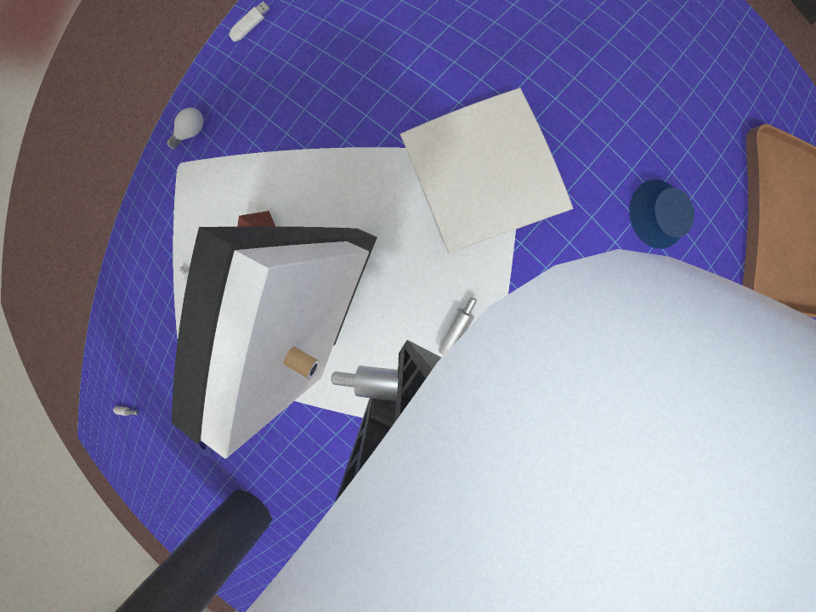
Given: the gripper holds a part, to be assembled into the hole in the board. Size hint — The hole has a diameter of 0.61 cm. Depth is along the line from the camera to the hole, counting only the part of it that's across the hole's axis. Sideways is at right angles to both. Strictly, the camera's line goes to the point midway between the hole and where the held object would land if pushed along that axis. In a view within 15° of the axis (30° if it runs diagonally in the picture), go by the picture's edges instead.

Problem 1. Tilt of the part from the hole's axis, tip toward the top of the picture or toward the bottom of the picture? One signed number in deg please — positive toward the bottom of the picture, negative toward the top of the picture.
20
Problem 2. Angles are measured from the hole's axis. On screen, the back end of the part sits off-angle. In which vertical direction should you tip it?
Down
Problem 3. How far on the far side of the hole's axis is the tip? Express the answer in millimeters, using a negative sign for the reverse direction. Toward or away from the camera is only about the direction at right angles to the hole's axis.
-1
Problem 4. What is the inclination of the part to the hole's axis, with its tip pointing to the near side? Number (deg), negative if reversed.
-8
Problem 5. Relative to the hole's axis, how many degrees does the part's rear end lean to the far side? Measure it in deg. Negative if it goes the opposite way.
-8
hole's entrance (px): (313, 369)
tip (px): (332, 377)
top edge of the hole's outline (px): (316, 363)
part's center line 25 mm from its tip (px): (393, 384)
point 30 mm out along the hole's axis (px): (377, 404)
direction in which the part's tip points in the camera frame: [-0.99, -0.07, 0.15]
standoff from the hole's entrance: 9 mm
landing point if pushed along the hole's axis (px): (314, 367)
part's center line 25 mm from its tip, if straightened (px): (387, 406)
